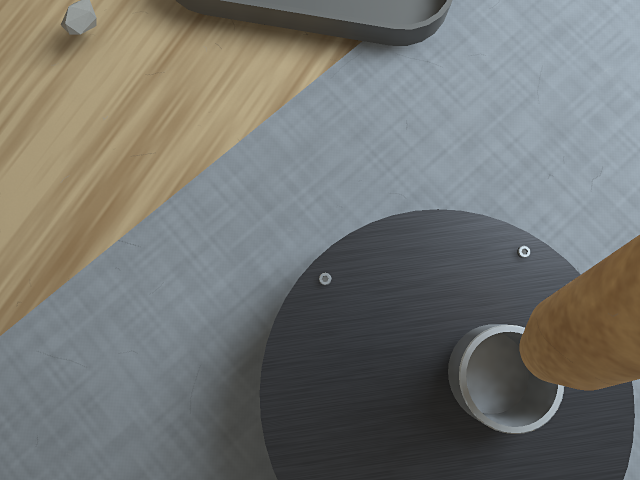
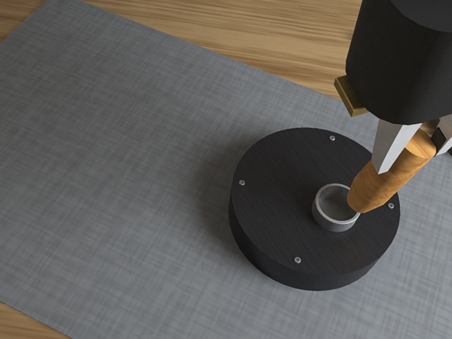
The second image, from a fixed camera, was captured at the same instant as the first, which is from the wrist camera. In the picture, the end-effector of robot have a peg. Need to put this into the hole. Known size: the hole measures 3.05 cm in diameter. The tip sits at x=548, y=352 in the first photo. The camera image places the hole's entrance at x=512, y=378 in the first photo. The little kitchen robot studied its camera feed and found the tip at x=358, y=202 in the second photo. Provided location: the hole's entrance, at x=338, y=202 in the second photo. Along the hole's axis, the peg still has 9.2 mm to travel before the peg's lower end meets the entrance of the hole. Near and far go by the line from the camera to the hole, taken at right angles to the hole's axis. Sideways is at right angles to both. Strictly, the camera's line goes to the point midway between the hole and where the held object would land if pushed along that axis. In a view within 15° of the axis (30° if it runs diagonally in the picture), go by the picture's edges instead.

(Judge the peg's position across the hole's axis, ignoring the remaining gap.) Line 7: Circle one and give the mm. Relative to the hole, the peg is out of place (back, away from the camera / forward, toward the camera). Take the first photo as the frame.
Back, away from the camera, 6.5 mm
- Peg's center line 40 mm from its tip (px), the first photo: x=628, y=316
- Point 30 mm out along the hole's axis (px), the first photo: x=558, y=392
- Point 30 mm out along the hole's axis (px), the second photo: x=349, y=182
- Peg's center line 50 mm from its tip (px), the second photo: x=397, y=161
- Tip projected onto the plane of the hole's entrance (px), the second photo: x=354, y=208
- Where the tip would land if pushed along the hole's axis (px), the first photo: x=535, y=350
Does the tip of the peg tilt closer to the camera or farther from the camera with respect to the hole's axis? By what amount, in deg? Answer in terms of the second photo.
Closer, 12.3°
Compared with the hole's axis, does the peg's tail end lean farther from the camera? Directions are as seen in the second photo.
Yes
